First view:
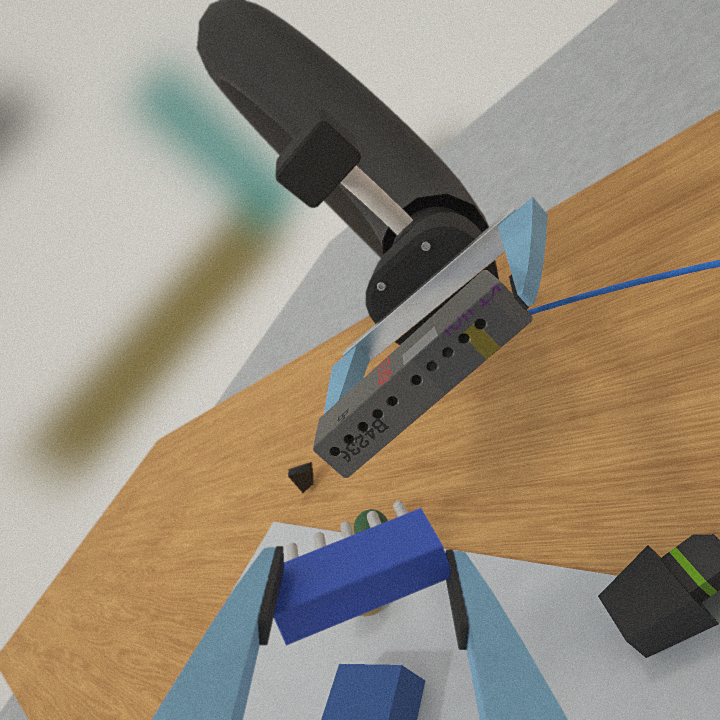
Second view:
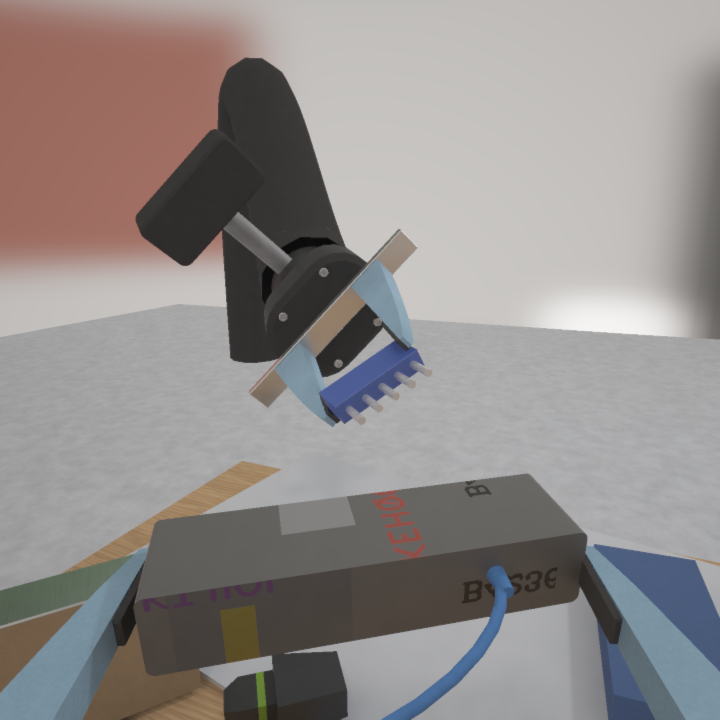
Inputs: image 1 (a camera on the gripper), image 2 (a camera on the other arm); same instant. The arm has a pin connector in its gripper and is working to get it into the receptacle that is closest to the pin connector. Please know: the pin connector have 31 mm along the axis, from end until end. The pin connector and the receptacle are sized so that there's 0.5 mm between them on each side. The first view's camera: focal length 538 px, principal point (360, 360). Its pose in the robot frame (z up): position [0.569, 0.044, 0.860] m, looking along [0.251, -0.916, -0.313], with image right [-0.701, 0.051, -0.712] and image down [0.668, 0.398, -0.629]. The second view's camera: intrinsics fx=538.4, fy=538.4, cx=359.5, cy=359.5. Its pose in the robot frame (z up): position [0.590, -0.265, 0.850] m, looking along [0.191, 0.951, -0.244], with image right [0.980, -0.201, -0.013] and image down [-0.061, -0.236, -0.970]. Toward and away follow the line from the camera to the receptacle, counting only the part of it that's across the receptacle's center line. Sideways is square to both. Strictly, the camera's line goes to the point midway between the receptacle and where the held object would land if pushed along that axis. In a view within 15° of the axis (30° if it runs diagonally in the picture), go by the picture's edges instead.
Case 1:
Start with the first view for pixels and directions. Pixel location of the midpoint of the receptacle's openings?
(363, 427)
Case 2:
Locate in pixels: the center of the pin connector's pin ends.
(345, 526)
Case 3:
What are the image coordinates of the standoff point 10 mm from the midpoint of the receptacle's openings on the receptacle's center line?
(362, 439)
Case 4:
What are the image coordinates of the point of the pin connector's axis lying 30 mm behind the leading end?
(364, 593)
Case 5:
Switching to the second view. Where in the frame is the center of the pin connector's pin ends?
(396, 396)
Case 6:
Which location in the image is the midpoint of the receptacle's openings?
(453, 506)
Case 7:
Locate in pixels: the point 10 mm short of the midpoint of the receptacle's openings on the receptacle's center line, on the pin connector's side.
(440, 486)
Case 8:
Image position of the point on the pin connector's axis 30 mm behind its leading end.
(363, 373)
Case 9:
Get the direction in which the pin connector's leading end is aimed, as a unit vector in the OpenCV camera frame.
[0.41, 0.26, -0.87]
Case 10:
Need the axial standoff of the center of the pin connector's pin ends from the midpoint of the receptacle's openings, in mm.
65 mm
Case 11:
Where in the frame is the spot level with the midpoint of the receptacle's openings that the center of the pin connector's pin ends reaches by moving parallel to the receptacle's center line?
(460, 492)
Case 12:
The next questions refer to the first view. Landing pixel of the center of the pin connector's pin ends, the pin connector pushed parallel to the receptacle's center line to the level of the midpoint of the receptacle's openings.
(352, 423)
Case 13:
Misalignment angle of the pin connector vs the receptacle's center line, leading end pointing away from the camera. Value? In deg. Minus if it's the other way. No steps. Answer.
8
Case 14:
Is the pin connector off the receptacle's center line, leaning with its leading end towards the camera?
No
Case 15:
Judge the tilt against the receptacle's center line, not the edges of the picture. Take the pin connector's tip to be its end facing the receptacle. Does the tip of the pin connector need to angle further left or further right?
Further right
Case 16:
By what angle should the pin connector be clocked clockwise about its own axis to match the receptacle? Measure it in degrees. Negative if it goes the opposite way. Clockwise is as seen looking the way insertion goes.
-27
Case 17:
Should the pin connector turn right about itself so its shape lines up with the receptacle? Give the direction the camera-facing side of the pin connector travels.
No
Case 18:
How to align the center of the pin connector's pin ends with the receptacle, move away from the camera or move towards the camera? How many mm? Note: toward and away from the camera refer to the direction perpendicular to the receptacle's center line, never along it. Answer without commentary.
Away, 2 mm
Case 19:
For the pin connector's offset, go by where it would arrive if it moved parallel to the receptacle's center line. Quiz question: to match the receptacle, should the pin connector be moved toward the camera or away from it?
Away from it
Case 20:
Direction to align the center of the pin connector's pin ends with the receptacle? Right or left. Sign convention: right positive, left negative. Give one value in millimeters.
4
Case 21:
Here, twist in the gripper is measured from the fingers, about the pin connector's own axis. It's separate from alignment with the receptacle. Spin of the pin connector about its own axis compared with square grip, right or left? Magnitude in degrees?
Left, 19°
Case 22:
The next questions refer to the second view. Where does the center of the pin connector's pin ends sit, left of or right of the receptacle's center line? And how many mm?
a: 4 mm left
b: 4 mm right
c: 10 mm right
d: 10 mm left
b
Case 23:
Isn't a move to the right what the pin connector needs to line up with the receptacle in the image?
No
